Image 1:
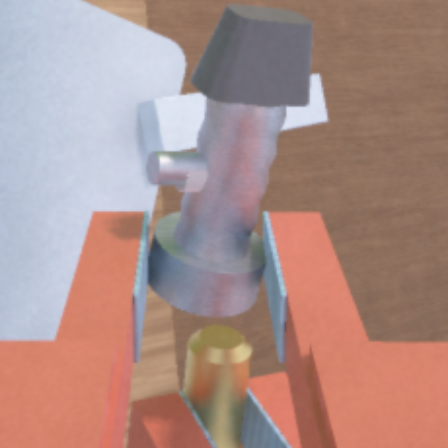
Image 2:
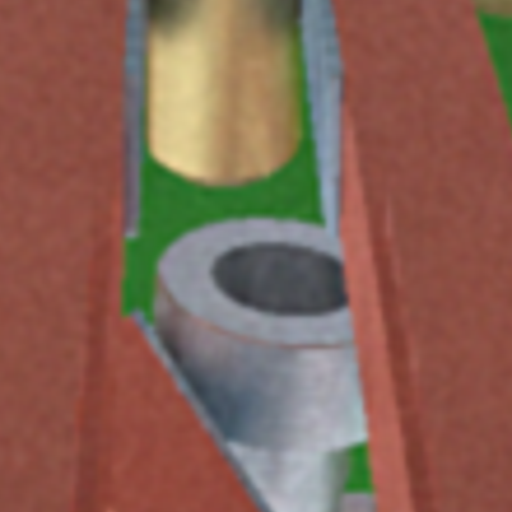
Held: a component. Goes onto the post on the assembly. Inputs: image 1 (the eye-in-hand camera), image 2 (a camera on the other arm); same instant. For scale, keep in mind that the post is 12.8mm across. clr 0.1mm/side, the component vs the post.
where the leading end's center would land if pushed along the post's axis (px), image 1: (194, 338)
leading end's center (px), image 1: (200, 283)
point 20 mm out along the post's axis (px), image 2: (221, 360)
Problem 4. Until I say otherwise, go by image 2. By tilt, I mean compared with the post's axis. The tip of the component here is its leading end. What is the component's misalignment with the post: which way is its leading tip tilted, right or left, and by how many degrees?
Right, 5 degrees
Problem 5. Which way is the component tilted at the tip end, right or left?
Right
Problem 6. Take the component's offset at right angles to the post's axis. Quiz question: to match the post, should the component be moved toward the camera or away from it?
Toward it
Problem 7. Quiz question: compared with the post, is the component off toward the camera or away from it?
Away from it
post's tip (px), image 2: (223, 158)
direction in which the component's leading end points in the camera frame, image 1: [-0.21, 0.92, 0.31]
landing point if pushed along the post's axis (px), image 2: (287, 153)
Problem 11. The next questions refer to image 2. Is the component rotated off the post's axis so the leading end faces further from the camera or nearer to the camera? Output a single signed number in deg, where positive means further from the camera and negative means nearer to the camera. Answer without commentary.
7
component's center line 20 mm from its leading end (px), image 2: (264, 486)
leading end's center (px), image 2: (285, 278)
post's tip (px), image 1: (221, 336)
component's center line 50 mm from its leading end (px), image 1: (262, 42)
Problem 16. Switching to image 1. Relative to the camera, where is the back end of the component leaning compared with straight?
Toward the camera
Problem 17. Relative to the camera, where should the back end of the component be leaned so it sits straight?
Away from the camera
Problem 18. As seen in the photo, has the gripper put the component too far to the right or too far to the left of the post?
It has put it too far to the left.
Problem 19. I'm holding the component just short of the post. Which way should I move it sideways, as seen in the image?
Right.
